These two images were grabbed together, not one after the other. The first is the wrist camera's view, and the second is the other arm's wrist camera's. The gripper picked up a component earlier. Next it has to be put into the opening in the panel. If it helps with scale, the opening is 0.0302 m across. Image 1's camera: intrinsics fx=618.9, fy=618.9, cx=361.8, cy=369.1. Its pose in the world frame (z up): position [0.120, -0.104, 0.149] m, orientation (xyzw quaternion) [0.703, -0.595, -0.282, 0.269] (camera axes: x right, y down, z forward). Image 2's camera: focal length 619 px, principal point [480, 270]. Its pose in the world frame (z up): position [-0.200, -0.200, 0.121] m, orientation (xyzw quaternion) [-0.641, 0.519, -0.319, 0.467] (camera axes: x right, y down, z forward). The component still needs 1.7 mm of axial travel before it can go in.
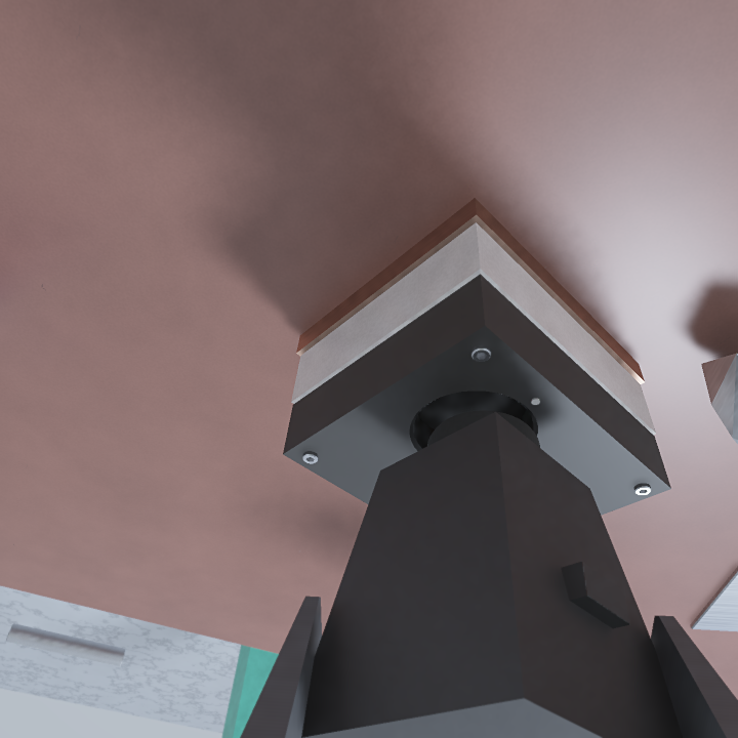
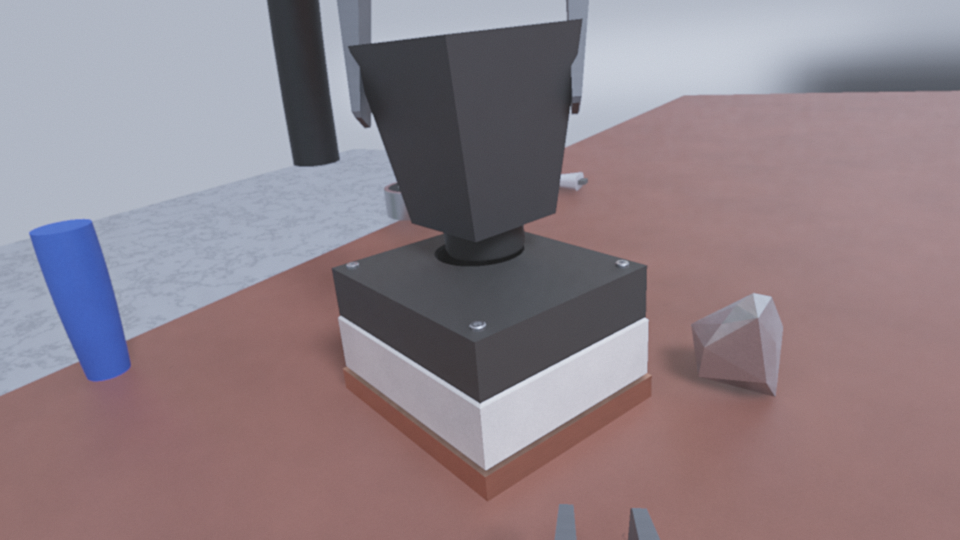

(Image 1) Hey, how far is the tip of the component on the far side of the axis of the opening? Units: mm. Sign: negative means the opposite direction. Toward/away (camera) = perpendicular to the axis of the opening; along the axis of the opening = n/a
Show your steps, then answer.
Image 1: tip at [482, 444], opening at [472, 433]
Image 2: tip at [485, 247], opening at [479, 250]
Let g be the gap along the axis, d the offset away from image 1's camera, and s the offset to the right in image 1
s ≈ 2.3 mm
In image 1 it looks 2.9 mm out along the axis: 0.78 g + 0.62 d - 0.01 s = 2.9
In image 2 it looks 0.8 mm out along the axis: 0.94 g - 0.33 d + 0.01 s = 0.8
Solving: g = 1.7 mm, d = 2.5 mm
Final answer: 2.5

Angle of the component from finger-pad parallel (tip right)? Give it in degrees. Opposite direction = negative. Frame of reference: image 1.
2

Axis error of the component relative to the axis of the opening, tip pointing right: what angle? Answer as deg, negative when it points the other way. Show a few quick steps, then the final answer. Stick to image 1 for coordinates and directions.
Tip at [482, 444]
50 mm back along its center line: [489, 644]
If it were straight, that would be at [497, 645]
The difference has a component of 8.4 px left
At about 5.13 px/mm, that's 8.4 / 5.13 = 1.6 mm
Its back end leans asin(1.6 / 50) = 2° that way, so its tip points right
Final answer: 2
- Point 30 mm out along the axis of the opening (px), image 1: [479, 540]
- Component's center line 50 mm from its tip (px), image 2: [469, 101]
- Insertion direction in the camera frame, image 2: [0.08, 0.93, 0.36]
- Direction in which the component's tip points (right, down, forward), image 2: [0.11, 0.93, 0.36]
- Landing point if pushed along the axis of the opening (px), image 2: [486, 252]
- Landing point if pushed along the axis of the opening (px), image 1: [482, 439]

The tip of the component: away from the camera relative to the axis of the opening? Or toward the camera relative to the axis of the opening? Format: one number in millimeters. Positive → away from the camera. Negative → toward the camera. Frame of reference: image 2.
-2.5
